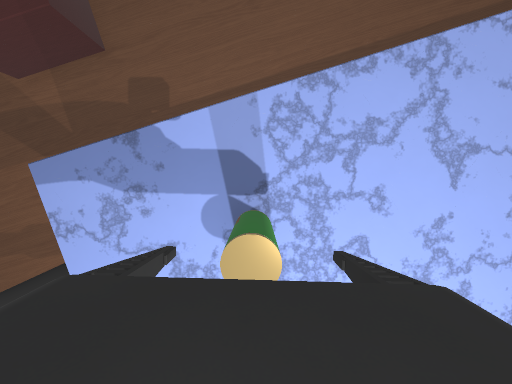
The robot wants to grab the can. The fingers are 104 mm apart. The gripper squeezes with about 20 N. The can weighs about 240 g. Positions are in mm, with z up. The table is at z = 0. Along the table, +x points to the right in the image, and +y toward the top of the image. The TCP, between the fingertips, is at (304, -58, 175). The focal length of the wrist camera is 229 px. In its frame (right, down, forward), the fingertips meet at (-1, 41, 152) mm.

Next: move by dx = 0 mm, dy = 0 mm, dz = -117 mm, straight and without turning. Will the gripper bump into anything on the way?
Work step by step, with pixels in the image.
Path of the gripper's tip: (254, 253) to (255, 219)
Height above the table: 175 mm to 59 mm
After 108 mm, the body of the gripper hits the can at (269, 240).
Answer: Yes.

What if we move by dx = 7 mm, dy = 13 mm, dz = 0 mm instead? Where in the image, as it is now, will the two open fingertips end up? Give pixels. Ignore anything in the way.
(186, 232) and (344, 236)

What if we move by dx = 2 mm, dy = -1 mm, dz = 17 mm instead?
(168, 262) and (345, 267)

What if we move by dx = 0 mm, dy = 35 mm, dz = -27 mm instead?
(187, 194) and (322, 198)
